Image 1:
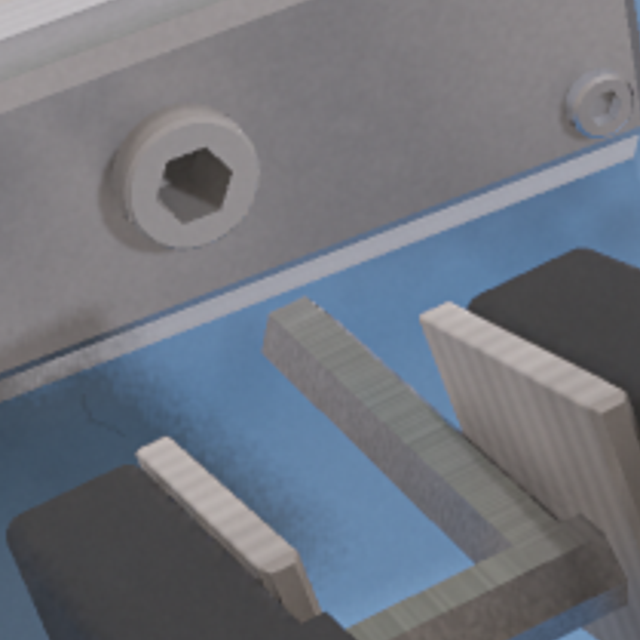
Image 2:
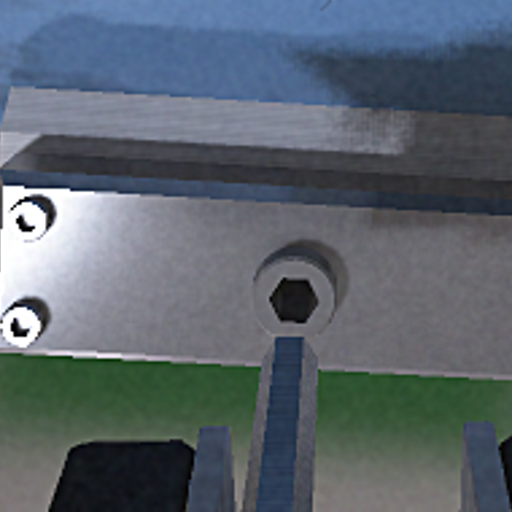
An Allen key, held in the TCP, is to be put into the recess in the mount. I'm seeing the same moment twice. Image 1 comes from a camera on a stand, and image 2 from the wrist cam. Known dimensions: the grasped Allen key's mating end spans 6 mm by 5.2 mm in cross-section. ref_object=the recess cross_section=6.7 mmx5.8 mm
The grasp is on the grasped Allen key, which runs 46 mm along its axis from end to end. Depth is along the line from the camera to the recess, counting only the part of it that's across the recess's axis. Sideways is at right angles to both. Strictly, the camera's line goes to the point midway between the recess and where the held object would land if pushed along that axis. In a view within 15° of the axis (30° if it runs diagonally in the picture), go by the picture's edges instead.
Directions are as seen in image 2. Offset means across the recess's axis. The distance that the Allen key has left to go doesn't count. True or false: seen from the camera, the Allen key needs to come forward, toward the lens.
False
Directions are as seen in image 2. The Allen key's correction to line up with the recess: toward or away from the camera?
Away
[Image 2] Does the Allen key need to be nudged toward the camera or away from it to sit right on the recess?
Away from it
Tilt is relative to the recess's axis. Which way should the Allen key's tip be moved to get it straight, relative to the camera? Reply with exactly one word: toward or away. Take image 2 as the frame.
away
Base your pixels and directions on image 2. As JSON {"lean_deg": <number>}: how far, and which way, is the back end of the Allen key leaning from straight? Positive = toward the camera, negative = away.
{"lean_deg": -6}
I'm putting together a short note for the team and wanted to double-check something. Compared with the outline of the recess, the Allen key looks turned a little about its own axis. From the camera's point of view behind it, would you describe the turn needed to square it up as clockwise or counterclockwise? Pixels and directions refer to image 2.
Clockwise
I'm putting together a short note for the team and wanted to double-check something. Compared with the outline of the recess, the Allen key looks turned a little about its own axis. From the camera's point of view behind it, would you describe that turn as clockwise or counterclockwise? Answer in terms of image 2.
Counterclockwise
